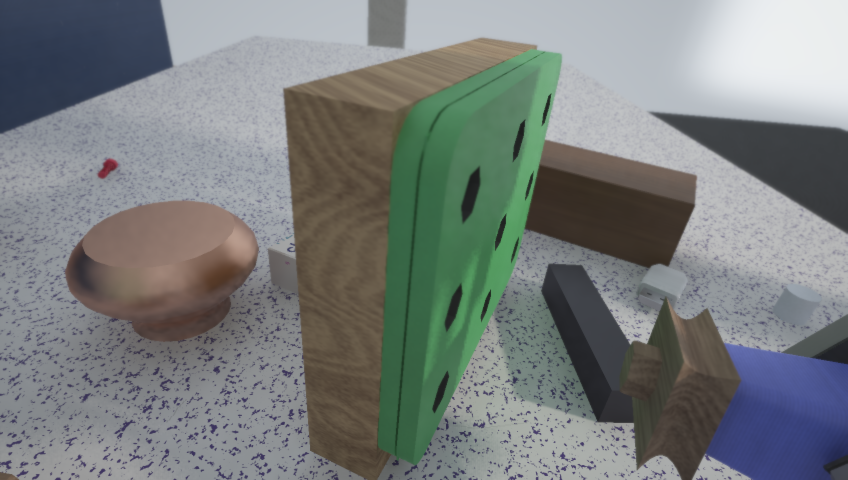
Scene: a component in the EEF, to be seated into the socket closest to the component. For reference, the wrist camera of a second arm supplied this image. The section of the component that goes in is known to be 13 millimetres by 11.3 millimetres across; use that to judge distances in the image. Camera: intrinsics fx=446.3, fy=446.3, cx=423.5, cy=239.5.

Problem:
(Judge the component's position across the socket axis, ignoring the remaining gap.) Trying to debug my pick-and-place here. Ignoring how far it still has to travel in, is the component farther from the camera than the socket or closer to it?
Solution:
Farther

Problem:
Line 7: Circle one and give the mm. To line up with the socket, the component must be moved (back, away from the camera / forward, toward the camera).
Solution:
Forward, toward the camera, 3.5 mm

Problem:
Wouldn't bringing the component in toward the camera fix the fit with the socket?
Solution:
Yes
